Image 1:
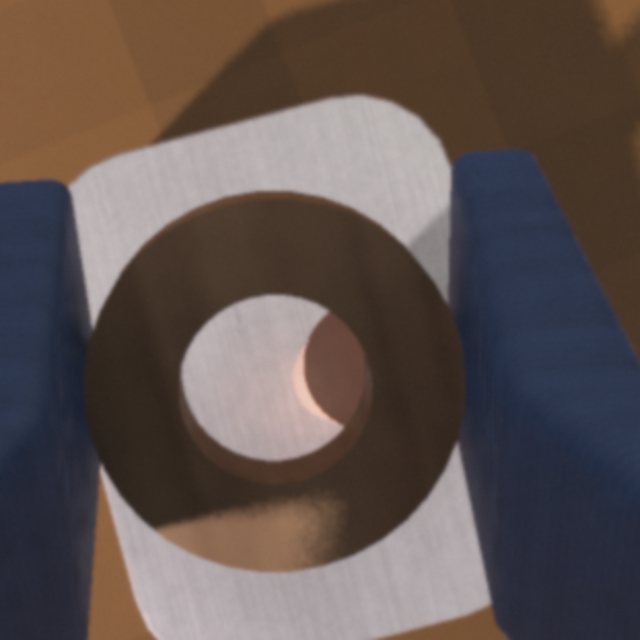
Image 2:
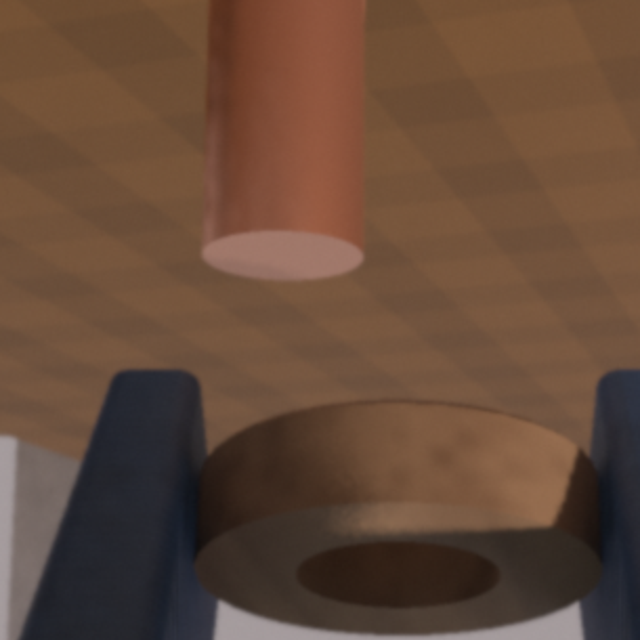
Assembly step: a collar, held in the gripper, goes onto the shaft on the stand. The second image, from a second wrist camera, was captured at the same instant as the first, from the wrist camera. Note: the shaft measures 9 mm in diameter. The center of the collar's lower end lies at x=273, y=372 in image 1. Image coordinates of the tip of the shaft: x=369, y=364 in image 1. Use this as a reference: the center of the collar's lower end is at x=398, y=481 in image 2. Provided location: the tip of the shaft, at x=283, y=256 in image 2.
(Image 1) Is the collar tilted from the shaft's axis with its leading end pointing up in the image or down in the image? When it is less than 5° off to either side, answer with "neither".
Up

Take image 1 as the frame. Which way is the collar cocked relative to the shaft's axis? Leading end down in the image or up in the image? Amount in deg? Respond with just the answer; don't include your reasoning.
Up, 12°

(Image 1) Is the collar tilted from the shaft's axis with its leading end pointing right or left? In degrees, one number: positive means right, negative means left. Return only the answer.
-1
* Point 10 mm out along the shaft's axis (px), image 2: x=280, y=432

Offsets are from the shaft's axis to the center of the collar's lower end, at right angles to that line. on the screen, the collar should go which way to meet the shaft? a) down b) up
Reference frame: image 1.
b

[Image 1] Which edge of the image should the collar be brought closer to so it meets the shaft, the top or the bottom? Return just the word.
top
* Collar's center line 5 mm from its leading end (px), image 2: x=398, y=569
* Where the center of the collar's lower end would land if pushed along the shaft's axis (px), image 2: x=398, y=255
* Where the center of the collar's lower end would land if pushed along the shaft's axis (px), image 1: x=273, y=375
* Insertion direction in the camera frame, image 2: [0.00, -0.98, 0.20]

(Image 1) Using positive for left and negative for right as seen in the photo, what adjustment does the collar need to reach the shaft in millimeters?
-6.4 mm
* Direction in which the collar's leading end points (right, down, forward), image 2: [0.01, -0.91, 0.41]
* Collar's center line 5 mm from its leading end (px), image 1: x=275, y=389
